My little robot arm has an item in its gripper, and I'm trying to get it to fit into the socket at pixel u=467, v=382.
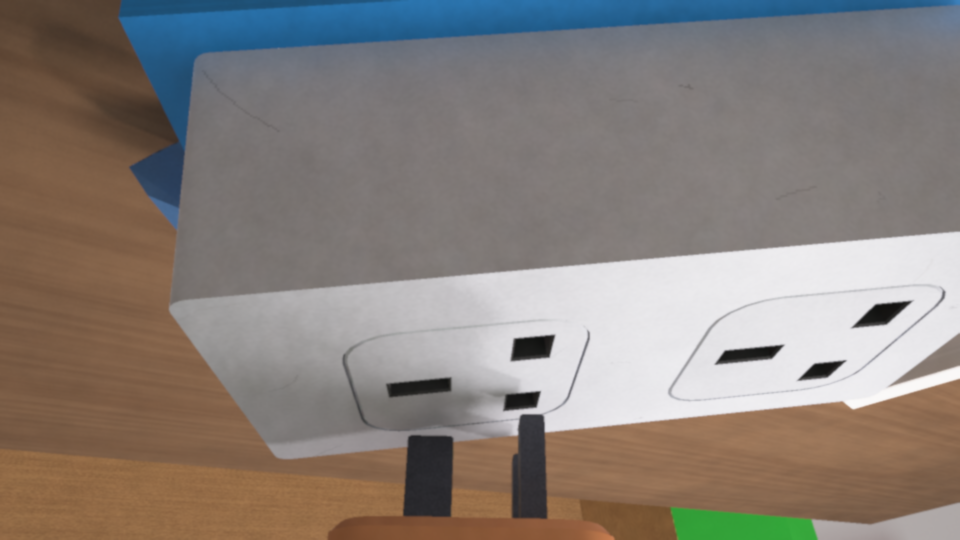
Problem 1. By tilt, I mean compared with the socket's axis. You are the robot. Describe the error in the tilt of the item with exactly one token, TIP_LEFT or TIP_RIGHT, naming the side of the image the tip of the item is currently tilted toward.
TIP_RIGHT

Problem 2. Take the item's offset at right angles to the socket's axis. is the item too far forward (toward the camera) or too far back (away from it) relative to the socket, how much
too far back, 19.8 mm

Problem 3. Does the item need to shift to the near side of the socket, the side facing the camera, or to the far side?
near

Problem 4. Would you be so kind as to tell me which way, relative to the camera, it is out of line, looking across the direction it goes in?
Away from the camera
